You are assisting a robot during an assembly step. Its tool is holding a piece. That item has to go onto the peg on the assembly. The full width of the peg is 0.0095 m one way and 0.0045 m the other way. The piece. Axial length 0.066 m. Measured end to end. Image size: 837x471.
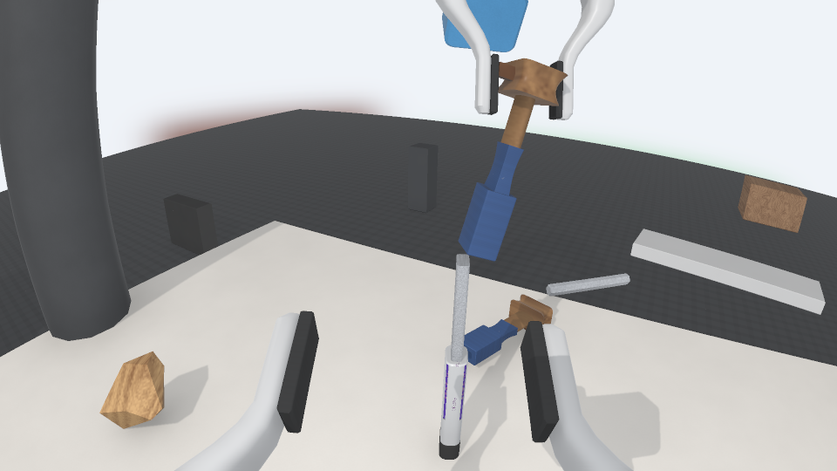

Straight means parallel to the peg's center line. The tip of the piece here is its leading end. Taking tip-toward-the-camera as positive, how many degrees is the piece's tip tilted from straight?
11 degrees

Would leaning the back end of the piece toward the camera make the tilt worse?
No

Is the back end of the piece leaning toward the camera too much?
No

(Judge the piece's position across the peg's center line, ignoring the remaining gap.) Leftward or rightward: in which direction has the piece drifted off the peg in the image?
Rightward

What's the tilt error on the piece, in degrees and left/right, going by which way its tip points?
14° left
